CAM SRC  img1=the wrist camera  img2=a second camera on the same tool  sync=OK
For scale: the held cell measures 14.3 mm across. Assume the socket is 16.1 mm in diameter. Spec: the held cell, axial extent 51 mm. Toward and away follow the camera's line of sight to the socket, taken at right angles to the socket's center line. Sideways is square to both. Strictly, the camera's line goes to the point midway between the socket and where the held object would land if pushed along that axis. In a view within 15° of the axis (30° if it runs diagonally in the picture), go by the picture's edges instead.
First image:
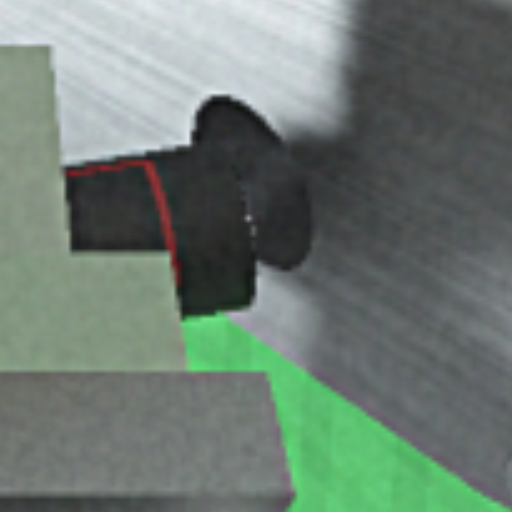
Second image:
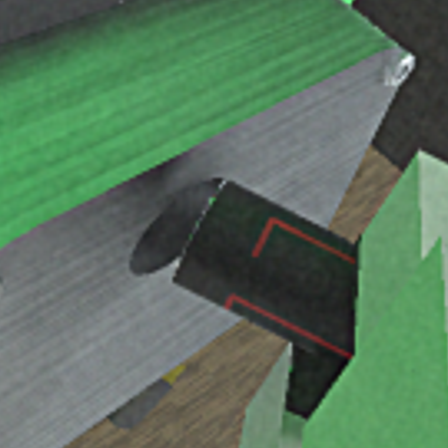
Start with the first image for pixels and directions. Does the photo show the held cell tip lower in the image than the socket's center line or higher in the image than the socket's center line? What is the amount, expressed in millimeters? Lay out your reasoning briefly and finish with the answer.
Tip at (233, 222), socket at (249, 181)
Gap along the axis ≈ 2.8 mm
Pushed straight in, it lands at (255, 210)
Its miss has a component of 28.5 px down in the image
Scale that way ≈ 11.91 px/mm
Offset = 28.5 / 11.91 = 2.4 mm
So: lower, 2.4 mm
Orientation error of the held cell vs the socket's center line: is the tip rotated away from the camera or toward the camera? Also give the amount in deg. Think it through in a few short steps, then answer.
If it were straight, the held cell would be seen about 58° from end-on
It's seen about 76° from end-on
Its rear end leans 76 - 58 = 18° away from the camera, so its tip points toward the camera
So: toward, 18°
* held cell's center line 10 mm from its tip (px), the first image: (126, 240)
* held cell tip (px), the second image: (198, 228)
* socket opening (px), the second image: (180, 227)
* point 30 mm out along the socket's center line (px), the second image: (352, 395)
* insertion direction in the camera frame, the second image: [-0.73, -0.61, 0.32]
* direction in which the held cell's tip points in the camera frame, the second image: [-0.89, -0.46, -0.03]
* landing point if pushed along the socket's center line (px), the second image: (183, 214)
